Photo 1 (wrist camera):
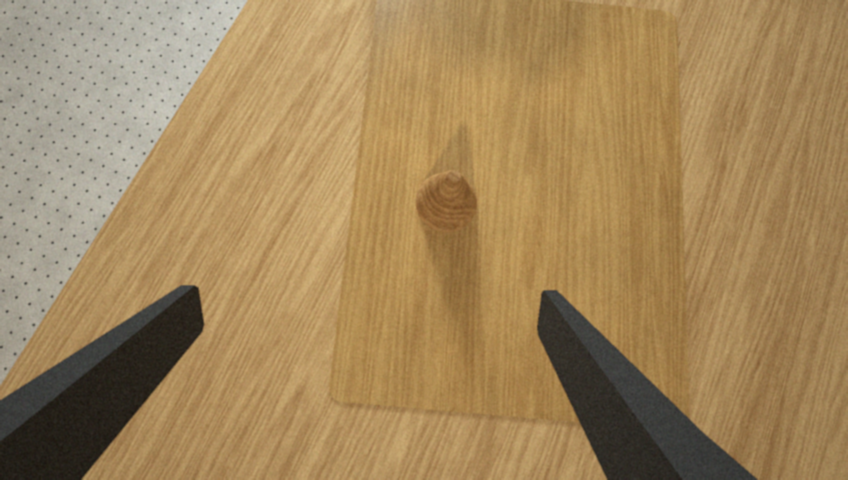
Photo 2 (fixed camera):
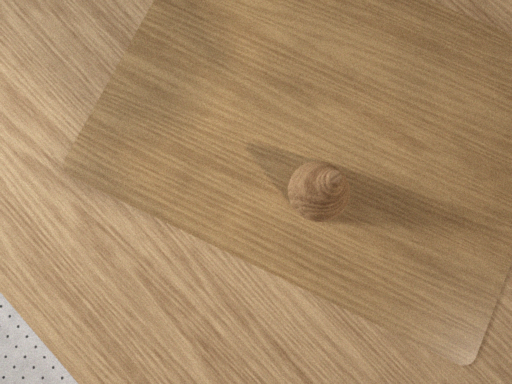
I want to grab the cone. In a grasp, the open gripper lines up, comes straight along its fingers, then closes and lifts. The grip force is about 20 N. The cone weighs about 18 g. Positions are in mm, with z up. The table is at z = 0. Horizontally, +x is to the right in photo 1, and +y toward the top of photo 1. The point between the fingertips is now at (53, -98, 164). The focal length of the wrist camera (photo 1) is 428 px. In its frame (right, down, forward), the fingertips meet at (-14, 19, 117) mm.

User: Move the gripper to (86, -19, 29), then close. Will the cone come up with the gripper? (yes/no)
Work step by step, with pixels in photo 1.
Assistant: Open fingertips: (373, 185) and (521, 188)
Their height above the table: 29 mm
Way in: clear.
The fingers overlap it by 23 mm from their tips.
Width at the pads: 24 mm
Once gripped, the pads press on it about 20° from head-on.
Weight: about 18 g
Center of mass: (448, 195)
The pads can hold that.
Answer: yes

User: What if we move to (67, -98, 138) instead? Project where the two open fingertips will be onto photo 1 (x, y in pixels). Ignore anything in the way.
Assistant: (283, 309) and (558, 312)

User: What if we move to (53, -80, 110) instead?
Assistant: (270, 264) and (498, 268)
